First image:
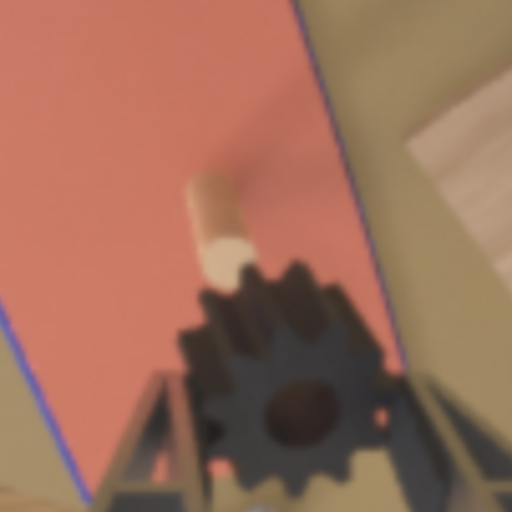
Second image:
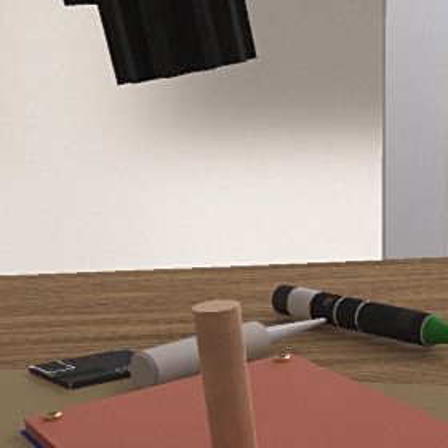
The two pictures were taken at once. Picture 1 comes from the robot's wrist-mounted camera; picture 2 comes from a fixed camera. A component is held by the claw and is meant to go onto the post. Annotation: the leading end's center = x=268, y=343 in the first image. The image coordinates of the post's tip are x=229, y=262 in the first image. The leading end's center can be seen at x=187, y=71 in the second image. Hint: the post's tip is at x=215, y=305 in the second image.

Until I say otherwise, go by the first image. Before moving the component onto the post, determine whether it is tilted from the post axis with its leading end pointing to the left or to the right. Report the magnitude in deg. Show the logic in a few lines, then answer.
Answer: Leading end at x=268, y=343
10 mm back along its center line: x=286, y=380
If it were straight, that would be at x=278, y=379
The difference has a component of 7.5 px to the right
At about 7.81 px/mm, that's 7.5 / 7.81 = 1.0 mm
Its tail end leans asin(1.0 / 10) = 6° that way, so its leading end points to the left
Final answer: Left, 6°
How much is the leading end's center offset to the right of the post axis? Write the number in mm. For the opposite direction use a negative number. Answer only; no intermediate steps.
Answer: 2.3
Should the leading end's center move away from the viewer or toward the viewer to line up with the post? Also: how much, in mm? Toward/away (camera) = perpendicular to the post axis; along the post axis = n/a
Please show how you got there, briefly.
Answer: The first image: leading end at x=268, y=343, post at x=229, y=262
The second image: leading end at x=187, y=71, post at x=215, y=305
Let g be the gap along the axis, d the offset away from the first image's camera, and s the offset to the right in the first image
s ≈ 2.3 mm
In the first image it looks 11.8 mm out along the axis: 0.42 g + 0.91 d - 0.01 s = 11.8
In the second image it looks 42.0 mm out along the axis: 0.97 g + 0.23 d - 0.08 s = 42.0
Solving: g = 45.4 mm, d = -7.9 mm
Final answer: Away, 7.9 mm
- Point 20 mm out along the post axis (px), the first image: x=243, y=314
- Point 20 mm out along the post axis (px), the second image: x=202, y=205
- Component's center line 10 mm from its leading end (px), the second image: x=174, y=12
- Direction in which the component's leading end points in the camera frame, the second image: [0.17, 0.91, 0.37]
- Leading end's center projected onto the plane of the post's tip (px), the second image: x=219, y=315
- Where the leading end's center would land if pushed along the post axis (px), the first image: x=231, y=218
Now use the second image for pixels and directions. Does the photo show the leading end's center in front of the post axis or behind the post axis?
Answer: In front
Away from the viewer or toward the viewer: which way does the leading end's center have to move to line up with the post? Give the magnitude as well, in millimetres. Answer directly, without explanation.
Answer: Away, 8.0 mm
